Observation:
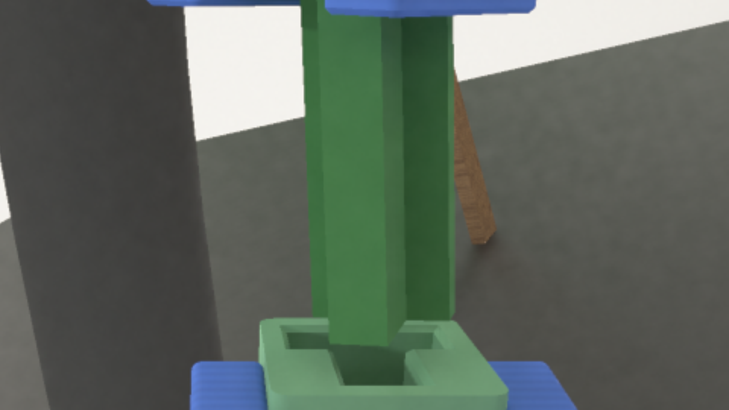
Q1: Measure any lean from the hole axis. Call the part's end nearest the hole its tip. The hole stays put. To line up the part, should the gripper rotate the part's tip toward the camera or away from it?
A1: Rotate the tip 4° away from the camera.
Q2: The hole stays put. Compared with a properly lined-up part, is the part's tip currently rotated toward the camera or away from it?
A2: The tip is rotated 4° toward the camera.
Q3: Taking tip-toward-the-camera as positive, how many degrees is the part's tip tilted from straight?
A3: 4 degrees
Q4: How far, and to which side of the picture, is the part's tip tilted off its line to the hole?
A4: 4° to the right
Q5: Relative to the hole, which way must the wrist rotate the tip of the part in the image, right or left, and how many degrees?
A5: Left, 4 degrees
